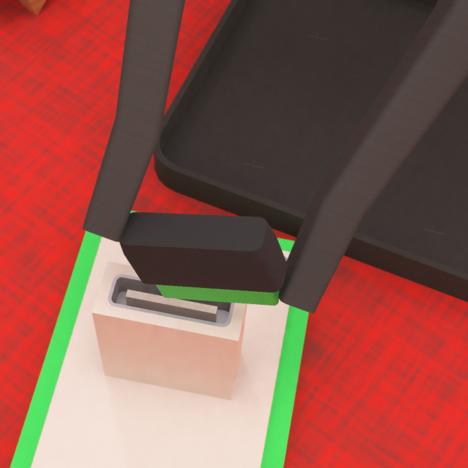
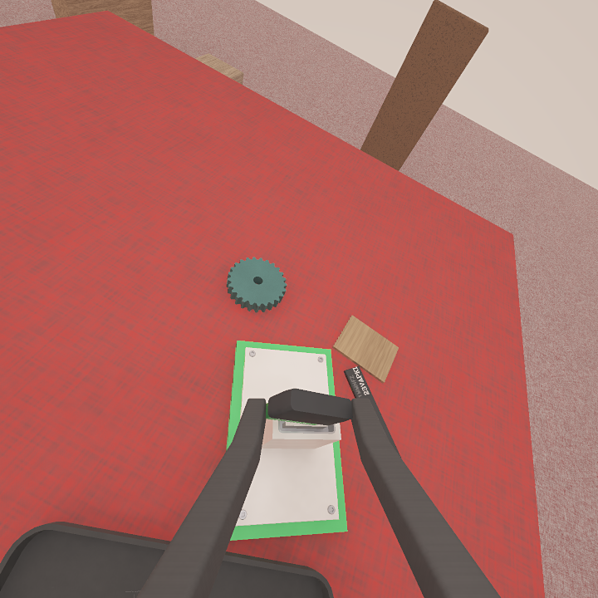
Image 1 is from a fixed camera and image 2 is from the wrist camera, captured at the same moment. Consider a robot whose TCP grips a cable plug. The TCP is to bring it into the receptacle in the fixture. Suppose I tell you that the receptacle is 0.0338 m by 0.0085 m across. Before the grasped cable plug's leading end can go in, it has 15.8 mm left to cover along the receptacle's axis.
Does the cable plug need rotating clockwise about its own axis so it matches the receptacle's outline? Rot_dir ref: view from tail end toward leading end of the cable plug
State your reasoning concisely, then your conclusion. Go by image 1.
Across its leading end, its midline runs from (165, 285) to (280, 293)
Matched to the receptacle, that would run from (165, 287) to (281, 291)
So it's rolled about 2° clockwise
Answer: no
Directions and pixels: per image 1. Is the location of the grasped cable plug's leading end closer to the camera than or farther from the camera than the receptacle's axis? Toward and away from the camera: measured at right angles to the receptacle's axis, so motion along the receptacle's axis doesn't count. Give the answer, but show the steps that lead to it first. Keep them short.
Image 1: leading end at (221, 289), receptacle at (171, 300)
Image 2: leading end at (291, 414), receptacle at (307, 423)
Let g be the gap along the axis, d the offset away from image 1's camera, and s the offset to the right in image 1
s ≈ 13.9 mm
In image 1 it looks 2.4 mm out along the axis: 0.44 g + 0.89 d - 0.05 s = 2.4
In image 2 it looks -5.6 mm out along the axis: 0.36 g - 0.27 d - 0.89 s = -5.6
Solving: g = 15.6 mm, d = -4.2 mm
Answer: closer
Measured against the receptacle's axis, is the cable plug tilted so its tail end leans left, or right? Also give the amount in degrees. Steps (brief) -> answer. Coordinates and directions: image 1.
Leading end at (221, 289)
20 mm back along its center line: (201, 249)
If it were straight, that would be at (224, 253)
The difference has a component of 23.6 px left
At about 3.99 px/mm, that's 23.6 / 3.99 = 5.9 mm
Its tail end leans asin(5.9 / 20) = 17° that way, so its leading end points right
Answer: 17° left
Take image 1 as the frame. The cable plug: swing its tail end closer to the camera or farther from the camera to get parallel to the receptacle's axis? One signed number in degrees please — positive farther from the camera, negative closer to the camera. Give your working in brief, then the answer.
Leading end at (221, 289)
20 mm back along its center line: (201, 249)
If it were straight, that would be at (224, 253)
The difference has a component of 4.7 px farther from the camera
At about 3.47 px/mm, that's 4.7 / 3.47 = 1.4 mm
Its tail end leans asin(1.4 / 20) = 4° that way, so its leading end points closer to the camera
Answer: -4
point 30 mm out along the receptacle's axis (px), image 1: (169, 248)
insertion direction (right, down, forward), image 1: [-0.04, 0.51, 0.86]
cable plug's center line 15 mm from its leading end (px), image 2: (307, 409)
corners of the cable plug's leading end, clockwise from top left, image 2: (264, 403), (315, 411), (315, 425), (263, 418)
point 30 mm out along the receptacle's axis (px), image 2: (325, 413)
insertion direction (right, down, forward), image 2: [-0.29, 0.52, 0.80]
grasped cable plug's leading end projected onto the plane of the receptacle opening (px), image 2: (283, 420)
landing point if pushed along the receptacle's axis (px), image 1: (220, 314)
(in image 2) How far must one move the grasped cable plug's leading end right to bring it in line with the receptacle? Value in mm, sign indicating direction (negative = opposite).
14.5
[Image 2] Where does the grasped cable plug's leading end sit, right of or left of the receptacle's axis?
left
